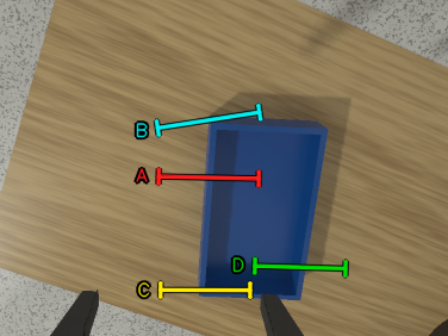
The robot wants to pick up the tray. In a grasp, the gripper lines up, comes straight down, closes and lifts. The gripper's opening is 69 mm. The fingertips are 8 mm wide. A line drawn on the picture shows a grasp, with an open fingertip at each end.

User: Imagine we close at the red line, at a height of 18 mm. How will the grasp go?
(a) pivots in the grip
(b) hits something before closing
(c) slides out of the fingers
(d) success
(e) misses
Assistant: d
